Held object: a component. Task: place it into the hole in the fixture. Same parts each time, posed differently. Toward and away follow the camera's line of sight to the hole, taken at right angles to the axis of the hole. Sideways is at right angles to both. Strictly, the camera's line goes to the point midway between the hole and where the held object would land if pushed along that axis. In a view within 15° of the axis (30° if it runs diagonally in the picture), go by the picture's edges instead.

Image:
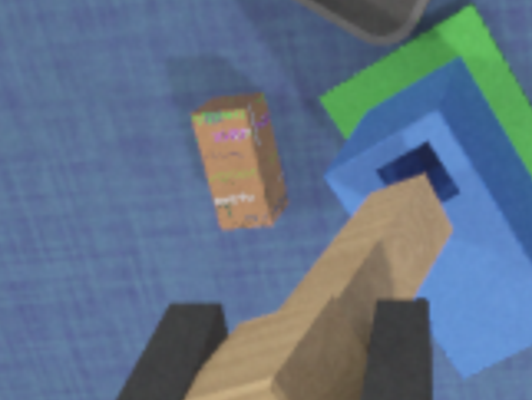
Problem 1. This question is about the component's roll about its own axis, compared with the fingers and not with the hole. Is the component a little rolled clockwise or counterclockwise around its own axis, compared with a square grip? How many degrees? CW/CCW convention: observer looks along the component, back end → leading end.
Counterclockwise, 24°

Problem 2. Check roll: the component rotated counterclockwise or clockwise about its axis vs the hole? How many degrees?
Clockwise, 7°

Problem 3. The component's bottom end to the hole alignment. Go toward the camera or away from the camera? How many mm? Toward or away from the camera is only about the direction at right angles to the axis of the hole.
Toward, 2.4 mm

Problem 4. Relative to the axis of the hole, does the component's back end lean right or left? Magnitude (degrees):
Left, 7°

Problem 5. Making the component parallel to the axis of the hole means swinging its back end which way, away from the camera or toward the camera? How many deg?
Toward, 10°
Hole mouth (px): [418, 181]
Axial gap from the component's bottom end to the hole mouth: 11.8 mm

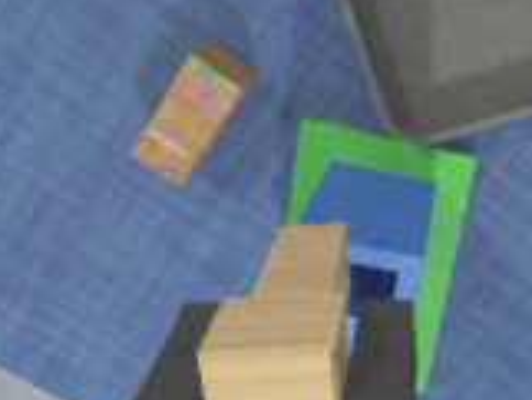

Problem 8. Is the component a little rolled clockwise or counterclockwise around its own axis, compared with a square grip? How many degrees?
0°

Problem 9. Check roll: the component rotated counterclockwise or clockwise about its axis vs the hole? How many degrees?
Counterclockwise, 14°

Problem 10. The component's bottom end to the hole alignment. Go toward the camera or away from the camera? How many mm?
Away, 10.5 mm

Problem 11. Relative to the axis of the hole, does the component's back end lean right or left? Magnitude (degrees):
Right, 3°

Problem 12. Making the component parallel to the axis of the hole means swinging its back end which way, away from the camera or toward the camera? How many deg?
Away, 7°
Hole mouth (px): [364, 292]
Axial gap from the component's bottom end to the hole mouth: 10.5 mm

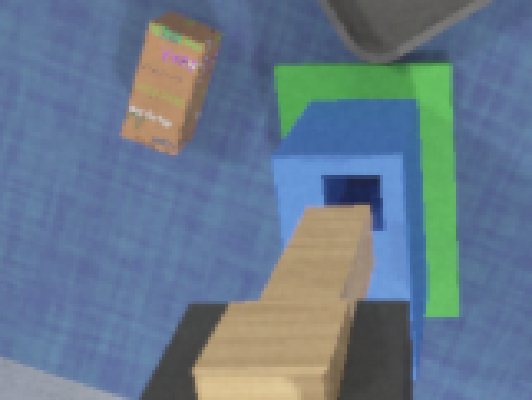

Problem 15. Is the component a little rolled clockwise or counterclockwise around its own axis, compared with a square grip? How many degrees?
0°

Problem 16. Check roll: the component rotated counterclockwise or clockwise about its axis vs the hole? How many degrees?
0°

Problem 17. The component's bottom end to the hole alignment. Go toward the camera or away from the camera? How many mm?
0.0 mm

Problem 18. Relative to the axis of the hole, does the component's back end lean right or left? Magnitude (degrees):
0°

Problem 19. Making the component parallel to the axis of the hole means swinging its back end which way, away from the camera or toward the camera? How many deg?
0°
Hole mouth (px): [353, 203]
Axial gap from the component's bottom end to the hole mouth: 21.6 mm

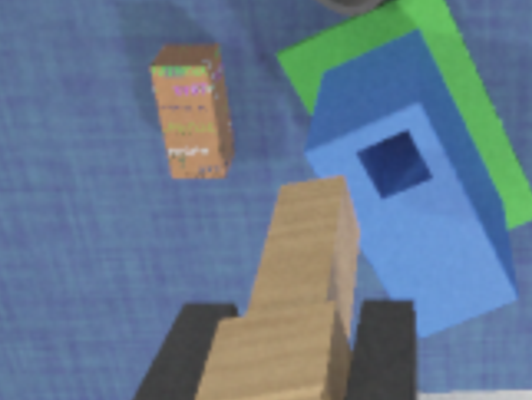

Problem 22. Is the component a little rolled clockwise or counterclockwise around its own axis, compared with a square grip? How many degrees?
Counterclockwise, 8°

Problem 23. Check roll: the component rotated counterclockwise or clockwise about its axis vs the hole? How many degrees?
Clockwise, 14°

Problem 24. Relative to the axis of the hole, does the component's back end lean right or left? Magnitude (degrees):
0°

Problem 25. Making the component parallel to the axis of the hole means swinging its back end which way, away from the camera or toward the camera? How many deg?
0°
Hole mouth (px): [394, 165]
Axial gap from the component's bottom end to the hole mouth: 27.4 mm

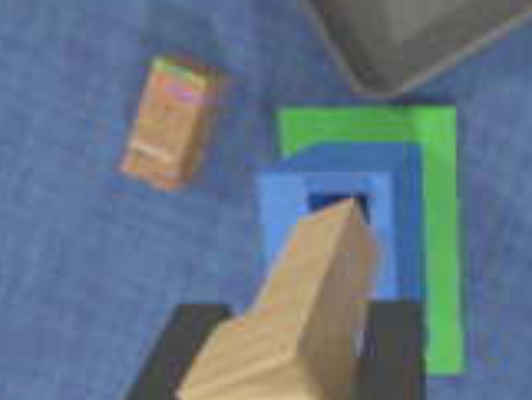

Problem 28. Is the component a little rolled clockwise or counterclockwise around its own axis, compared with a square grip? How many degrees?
Counterclockwise, 22°

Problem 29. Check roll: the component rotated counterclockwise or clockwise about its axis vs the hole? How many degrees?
Counterclockwise, 22°

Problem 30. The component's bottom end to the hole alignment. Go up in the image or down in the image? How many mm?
Up, 0.1 mm

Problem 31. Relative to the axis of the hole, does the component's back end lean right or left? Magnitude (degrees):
Right, 3°

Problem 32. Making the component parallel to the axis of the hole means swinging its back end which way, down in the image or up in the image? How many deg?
Up, 9°
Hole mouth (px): [339, 224]

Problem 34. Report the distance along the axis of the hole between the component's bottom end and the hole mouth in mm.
Can't tell exactly at this size: roughly 0 to 15 mm. A closer look would settle it.

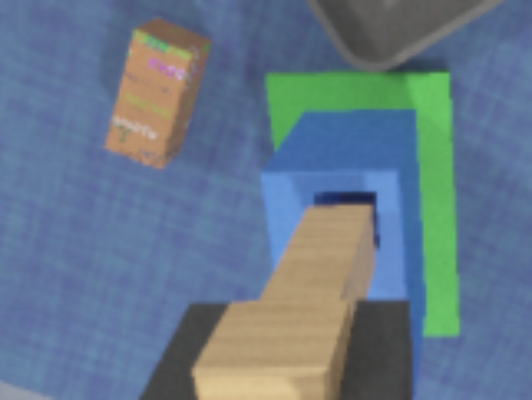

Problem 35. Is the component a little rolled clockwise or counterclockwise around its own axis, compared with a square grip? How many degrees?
0°

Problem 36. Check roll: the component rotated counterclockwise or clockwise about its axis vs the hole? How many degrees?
0°

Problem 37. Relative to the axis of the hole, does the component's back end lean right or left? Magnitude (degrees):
0°

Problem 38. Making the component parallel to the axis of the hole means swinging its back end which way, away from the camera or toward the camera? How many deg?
0°
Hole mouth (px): [347, 221]
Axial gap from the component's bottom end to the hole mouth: 8.2 mm

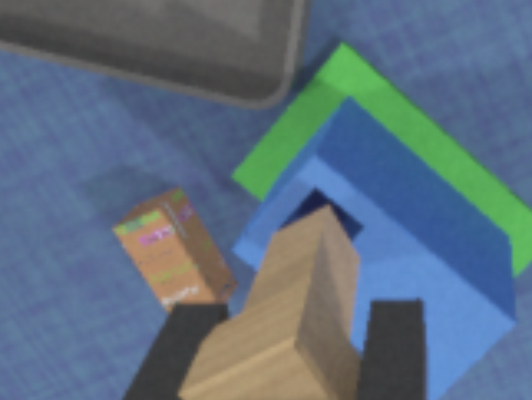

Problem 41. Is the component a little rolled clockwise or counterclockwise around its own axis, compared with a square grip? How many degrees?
Counterclockwise, 25°

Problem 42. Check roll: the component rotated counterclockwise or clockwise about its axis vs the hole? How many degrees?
Clockwise, 21°

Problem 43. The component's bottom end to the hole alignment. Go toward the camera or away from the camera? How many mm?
Toward, 1.8 mm

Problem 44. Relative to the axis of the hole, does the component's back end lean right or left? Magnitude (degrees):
Right, 3°

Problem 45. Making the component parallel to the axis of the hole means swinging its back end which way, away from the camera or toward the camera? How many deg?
Away, 5°
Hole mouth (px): [321, 228]
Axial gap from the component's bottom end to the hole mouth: 5.7 mm

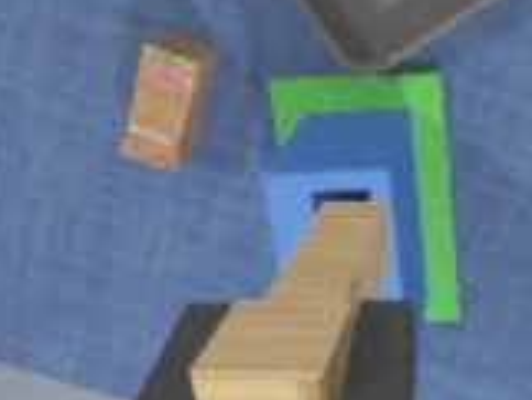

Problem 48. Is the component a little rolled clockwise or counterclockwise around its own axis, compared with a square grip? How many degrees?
0°

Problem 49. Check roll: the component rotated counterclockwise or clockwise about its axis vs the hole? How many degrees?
Clockwise, 2°

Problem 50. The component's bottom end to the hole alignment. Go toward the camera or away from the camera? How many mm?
Away, 9.1 mm

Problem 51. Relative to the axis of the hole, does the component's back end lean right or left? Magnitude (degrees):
Left, 2°

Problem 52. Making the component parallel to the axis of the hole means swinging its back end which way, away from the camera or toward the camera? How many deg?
Toward, 1°
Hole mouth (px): [343, 217]
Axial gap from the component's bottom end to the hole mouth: 25.3 mm
